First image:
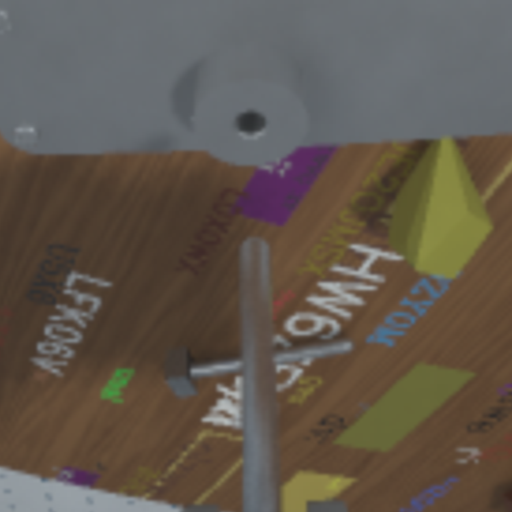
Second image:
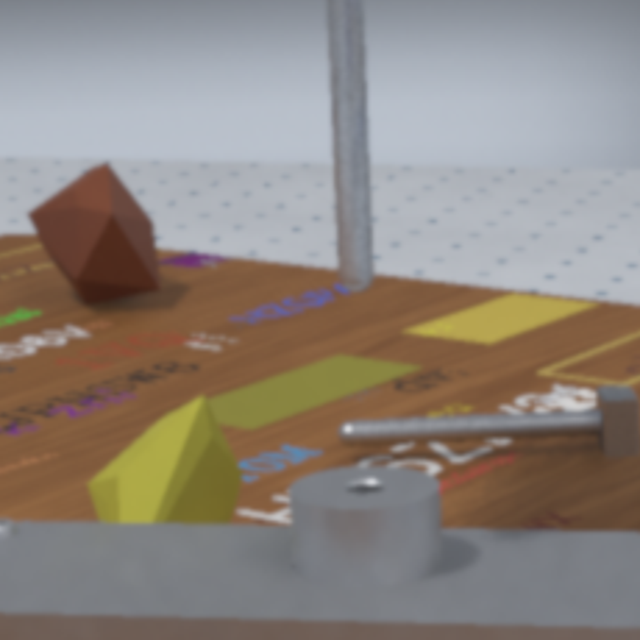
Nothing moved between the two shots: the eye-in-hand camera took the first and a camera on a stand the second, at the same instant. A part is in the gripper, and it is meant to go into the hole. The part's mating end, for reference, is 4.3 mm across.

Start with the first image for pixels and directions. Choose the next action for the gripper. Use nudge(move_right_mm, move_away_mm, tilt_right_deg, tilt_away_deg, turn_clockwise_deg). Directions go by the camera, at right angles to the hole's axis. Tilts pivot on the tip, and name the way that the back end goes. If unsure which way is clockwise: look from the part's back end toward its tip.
nudge(0.0, -0.2, 0, 0, 0)

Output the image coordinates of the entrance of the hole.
(250, 124)

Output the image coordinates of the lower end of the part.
(254, 241)

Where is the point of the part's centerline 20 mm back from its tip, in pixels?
(258, 361)

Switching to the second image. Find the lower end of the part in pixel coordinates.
(356, 292)

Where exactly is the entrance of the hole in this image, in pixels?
(364, 486)

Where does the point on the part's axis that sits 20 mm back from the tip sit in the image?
(350, 126)

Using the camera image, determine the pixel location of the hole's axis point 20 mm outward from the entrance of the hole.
(357, 328)

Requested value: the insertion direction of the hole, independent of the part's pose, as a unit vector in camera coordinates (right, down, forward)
[0.02, 0.95, 0.30]

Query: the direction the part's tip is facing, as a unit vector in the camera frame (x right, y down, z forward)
[0.02, 0.95, 0.30]

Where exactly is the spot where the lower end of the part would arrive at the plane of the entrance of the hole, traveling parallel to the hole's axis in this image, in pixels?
(365, 486)

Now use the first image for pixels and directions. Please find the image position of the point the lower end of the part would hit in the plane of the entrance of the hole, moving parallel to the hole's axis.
(250, 125)
